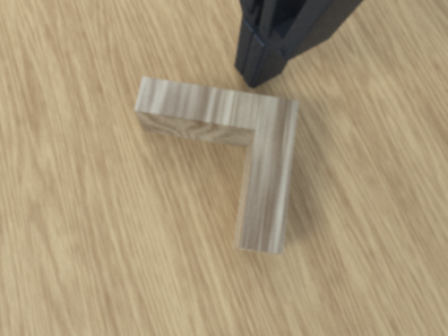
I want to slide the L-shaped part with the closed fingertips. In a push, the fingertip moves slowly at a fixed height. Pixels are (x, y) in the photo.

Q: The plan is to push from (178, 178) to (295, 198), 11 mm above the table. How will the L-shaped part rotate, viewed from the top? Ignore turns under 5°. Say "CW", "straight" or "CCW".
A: CCW

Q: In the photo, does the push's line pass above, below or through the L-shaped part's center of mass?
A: Below it

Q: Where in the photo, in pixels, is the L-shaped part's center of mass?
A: (234, 147)
